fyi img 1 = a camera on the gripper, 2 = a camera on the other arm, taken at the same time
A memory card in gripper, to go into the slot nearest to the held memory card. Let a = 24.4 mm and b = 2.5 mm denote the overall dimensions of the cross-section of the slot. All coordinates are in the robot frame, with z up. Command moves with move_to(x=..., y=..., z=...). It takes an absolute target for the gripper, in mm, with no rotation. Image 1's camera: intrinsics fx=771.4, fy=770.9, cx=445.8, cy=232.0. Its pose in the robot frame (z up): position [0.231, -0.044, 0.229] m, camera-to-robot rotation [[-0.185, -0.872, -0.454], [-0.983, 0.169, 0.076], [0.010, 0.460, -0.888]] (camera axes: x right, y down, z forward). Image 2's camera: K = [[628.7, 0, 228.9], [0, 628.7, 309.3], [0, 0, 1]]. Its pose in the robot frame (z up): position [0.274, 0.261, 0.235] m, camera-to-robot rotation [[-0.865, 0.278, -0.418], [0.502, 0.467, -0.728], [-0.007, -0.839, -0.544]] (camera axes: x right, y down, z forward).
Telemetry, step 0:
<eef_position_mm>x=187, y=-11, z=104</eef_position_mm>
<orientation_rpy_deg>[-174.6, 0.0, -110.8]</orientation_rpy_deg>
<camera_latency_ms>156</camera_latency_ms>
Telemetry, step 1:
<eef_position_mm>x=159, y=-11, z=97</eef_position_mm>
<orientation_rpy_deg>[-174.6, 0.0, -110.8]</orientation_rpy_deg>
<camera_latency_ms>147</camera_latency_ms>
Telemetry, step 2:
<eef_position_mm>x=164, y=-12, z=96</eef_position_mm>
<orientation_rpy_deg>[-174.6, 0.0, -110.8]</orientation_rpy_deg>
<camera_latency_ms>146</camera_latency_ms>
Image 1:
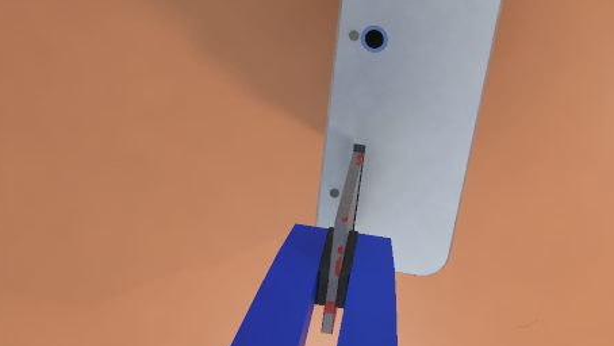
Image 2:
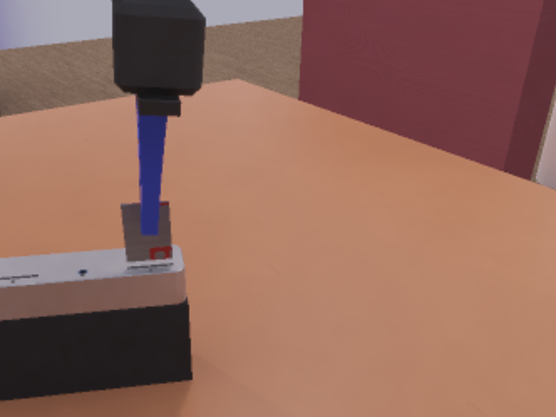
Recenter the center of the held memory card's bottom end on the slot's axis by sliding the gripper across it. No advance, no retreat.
move_to(x=164, y=-12, z=96)
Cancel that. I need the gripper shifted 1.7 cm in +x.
move_to(x=181, y=-12, z=96)
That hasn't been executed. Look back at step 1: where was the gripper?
x=159, y=-11, z=97
